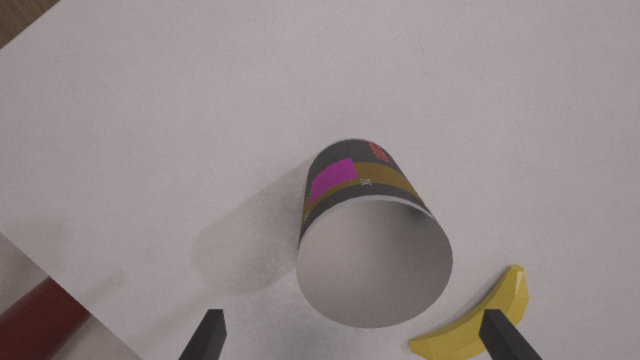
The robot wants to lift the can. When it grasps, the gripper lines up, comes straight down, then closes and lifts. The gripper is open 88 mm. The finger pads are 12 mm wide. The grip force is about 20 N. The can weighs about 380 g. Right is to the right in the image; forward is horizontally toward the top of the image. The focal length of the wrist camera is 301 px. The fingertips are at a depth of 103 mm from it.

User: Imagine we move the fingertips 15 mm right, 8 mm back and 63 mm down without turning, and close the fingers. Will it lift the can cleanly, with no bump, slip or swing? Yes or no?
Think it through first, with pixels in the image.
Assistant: Open fingertips: (287, 240) and (448, 239)
Their height above the table: 86 mm
Way in: clear.
The fingers overlap it by 24 mm from their tips.
Width at the pads: 73 mm
Once gripped, the pads press on it head-on.
Weight: about 380 g
Center of mass: (360, 214), 2 mm horizontally from the middle of where it's gripped
The pads can hold that.
Answer: Yes
